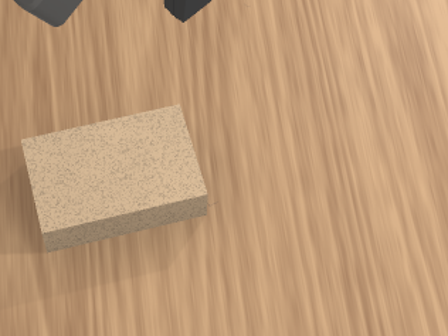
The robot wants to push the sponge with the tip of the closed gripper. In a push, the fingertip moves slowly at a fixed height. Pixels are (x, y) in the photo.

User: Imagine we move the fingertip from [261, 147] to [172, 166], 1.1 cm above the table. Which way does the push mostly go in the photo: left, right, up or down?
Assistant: left

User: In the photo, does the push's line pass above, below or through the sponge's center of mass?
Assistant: Through it

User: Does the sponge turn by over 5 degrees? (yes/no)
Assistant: no
